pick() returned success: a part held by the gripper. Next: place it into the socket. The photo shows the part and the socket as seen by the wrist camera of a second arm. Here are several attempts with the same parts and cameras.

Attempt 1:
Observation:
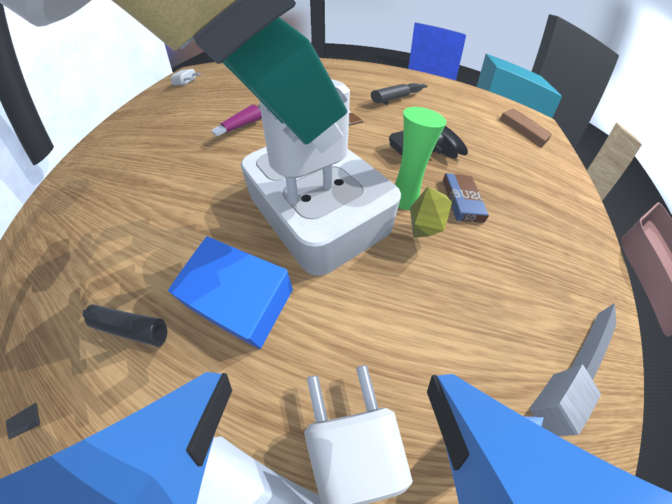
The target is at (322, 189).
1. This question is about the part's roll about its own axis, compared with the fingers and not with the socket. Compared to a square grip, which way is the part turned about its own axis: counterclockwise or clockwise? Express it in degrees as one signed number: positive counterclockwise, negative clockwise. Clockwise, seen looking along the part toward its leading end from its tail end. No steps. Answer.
9
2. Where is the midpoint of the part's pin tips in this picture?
(311, 194)

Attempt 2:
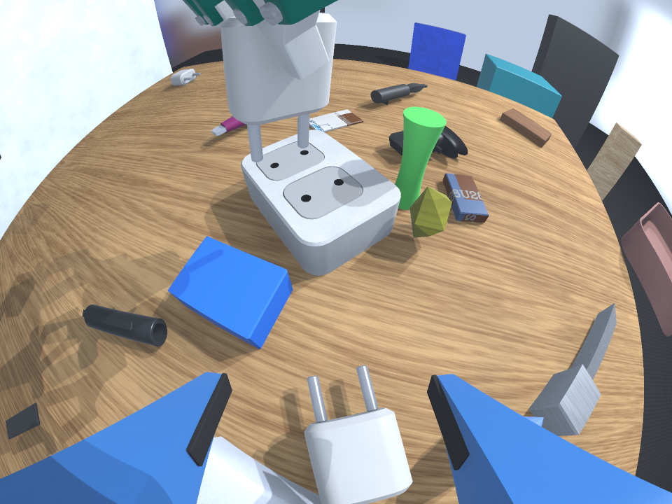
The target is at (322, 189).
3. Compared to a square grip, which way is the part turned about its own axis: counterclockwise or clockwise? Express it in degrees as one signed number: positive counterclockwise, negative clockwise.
-3
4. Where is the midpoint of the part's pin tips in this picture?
(280, 152)

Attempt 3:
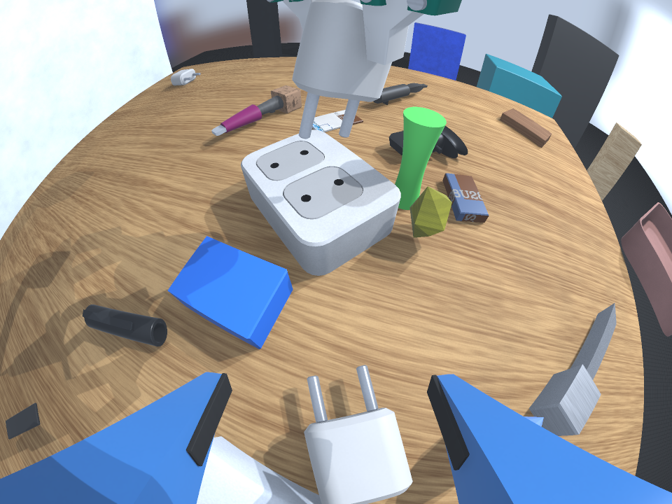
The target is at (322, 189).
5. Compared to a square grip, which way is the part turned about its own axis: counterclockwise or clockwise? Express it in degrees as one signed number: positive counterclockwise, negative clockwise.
-8
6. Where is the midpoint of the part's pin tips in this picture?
(324, 136)

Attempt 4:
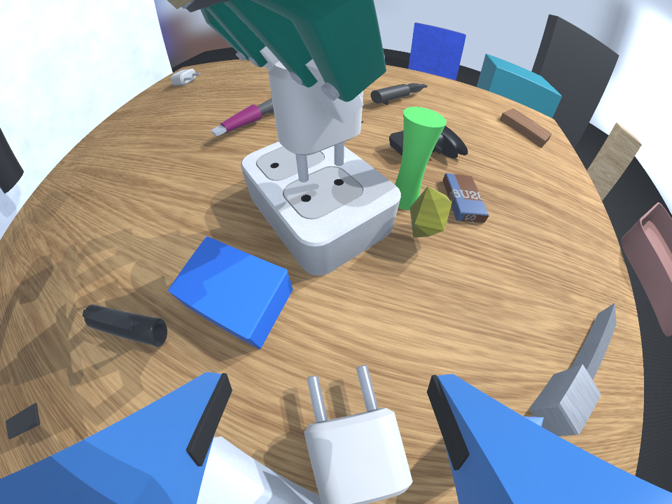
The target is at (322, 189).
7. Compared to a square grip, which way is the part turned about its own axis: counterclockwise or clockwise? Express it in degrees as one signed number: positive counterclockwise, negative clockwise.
0
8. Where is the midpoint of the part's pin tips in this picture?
(321, 171)
